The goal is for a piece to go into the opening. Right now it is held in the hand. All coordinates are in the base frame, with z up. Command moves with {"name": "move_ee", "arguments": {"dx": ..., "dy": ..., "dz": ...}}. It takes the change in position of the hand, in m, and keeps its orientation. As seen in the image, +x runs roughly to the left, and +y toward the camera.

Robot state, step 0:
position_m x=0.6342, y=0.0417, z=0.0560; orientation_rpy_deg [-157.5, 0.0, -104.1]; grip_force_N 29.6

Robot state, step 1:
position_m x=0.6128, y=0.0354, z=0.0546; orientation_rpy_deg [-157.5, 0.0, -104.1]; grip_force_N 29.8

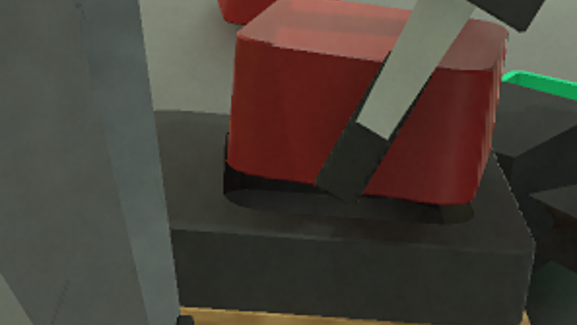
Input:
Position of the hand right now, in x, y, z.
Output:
x=0.6128, y=0.0354, z=0.0546
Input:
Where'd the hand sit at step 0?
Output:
x=0.6342, y=0.0417, z=0.0560
